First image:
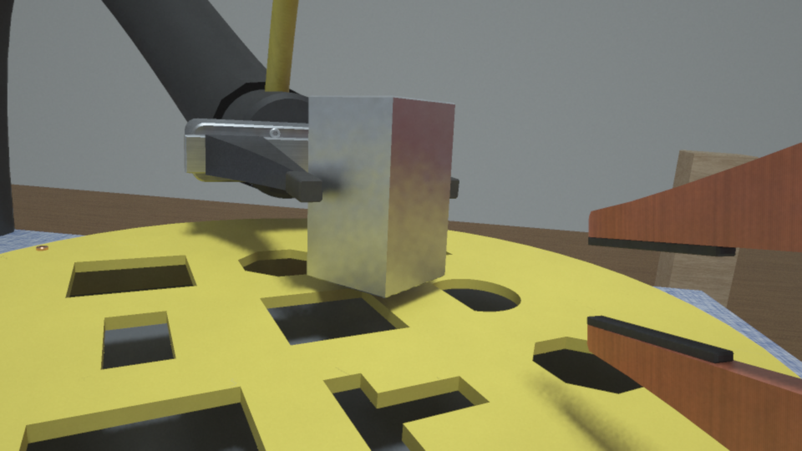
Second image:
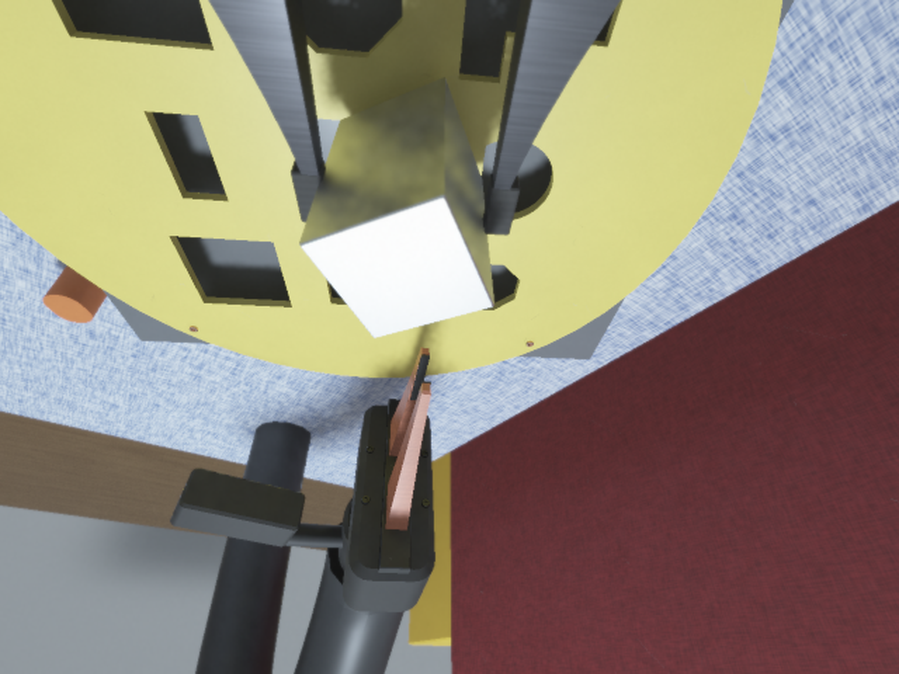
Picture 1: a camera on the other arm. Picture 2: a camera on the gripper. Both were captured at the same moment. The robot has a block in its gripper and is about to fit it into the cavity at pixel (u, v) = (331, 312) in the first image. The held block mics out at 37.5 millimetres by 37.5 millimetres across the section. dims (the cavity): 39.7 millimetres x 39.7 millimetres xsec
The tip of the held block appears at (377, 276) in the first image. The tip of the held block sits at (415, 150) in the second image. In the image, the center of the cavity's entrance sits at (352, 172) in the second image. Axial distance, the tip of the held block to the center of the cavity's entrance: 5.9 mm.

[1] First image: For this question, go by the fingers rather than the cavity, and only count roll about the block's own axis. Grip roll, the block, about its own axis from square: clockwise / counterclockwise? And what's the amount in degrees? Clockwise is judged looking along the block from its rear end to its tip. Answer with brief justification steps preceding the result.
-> Across its tip, its midline runs from (342, 267) to (416, 286)
Square in the fingers, that would run from (358, 264) to (399, 290)
So it's rolled about 26° counterclockwise
So: counterclockwise, 26°
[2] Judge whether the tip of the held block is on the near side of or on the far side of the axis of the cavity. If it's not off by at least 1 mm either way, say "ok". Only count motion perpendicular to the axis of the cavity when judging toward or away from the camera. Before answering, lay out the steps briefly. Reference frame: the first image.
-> The first image: tip at (377, 276), cavity at (331, 312)
The second image: tip at (415, 150), cavity at (352, 172)
Let g be the gap along the axis, d the offset away from the first image's camera, and s the offset to the right in the first image
s ≈ 15.8 mm
In the first image it looks 13.8 mm out along the axis: 0.92 g + 0.38 d - 0.02 s = 13.8
In the second image it looks -13.2 mm out along the axis: 0.56 g - 0.82 d + 0.12 s = -13.2
Solving: g = 6.0 mm, d = 22.5 mm
So: far side
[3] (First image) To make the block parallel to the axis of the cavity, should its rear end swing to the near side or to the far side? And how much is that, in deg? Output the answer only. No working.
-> near side, 2°
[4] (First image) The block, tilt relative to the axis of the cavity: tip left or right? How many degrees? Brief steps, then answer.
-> Tip at (377, 276)
50 mm back along its center line: (382, 144)
If it were straight, that would be at (385, 145)
The difference has a component of 3.0 px left
At about 2.75 px/mm, that's 3.0 / 2.75 = 1.1 mm
Its rear end leans asin(1.1 / 50) = 1° that way, so its tip points right
So: right, 1°
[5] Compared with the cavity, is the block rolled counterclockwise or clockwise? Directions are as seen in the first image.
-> counterclockwise
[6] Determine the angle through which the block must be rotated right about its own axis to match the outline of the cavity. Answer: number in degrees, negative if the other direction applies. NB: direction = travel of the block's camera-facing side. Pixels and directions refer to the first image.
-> -26
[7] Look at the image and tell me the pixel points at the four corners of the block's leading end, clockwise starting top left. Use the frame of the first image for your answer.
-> (309, 276), (371, 259), (442, 276), (384, 298)
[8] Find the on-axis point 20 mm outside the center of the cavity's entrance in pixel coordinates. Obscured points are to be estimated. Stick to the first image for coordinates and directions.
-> (333, 255)
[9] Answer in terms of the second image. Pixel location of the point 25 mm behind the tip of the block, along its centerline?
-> (411, 189)
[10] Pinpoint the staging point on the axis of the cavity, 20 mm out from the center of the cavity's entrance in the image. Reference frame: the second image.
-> (345, 204)
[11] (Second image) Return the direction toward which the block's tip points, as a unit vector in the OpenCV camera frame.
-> [-0.02, -0.76, 0.65]
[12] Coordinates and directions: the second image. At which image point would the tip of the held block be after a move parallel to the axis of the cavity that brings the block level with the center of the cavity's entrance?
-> (415, 141)
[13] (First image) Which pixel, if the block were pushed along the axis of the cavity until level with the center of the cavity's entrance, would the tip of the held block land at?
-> (376, 290)
